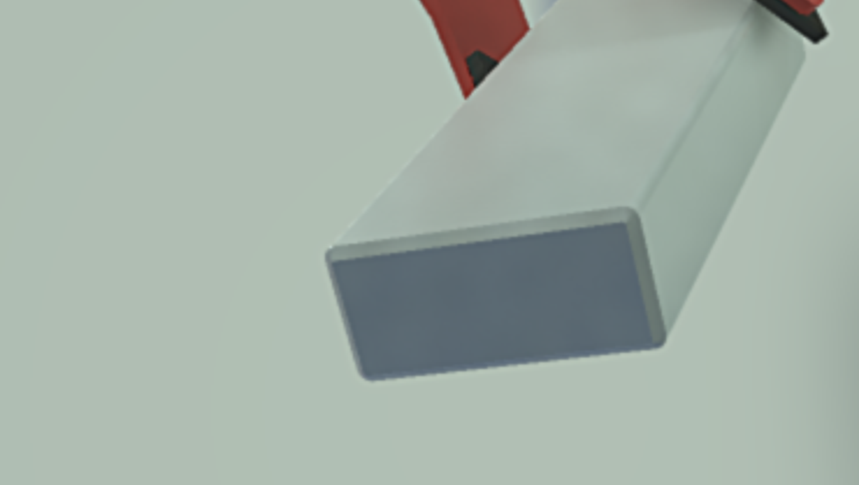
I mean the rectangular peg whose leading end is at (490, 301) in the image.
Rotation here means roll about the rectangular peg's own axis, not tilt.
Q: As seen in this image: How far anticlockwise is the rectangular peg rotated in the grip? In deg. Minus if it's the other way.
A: -27
